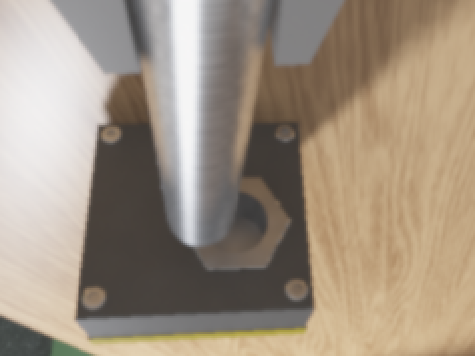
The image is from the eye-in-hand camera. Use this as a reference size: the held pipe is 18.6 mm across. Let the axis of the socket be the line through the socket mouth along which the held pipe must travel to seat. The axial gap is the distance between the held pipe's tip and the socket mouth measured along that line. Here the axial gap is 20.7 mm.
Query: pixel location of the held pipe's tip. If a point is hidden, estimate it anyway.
(201, 212)

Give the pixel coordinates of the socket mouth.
(235, 221)

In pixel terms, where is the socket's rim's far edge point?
(234, 191)

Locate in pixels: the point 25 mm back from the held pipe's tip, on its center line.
(201, 180)

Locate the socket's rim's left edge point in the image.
(202, 222)

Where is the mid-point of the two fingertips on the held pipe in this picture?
(207, 45)

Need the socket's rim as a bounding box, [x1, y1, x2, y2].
[202, 191, 268, 252]

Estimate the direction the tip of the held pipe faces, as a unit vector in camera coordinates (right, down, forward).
[-0.14, 0.45, 0.88]

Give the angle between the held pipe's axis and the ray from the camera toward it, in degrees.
18

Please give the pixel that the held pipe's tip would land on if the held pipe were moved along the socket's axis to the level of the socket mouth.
(203, 238)

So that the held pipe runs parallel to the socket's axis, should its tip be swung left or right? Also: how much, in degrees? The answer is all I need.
2° right

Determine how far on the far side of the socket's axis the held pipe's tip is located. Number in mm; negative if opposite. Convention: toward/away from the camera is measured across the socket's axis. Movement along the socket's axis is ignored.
-5.4

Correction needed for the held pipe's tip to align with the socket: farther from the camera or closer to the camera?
Farther

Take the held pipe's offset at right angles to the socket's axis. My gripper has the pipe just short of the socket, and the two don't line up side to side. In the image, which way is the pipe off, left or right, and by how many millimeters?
Left, 10.0 mm

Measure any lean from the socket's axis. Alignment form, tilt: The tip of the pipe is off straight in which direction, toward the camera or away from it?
The tip is off straight by 5° away from the camera.

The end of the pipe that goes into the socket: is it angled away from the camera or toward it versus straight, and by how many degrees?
Away from the camera, 5°
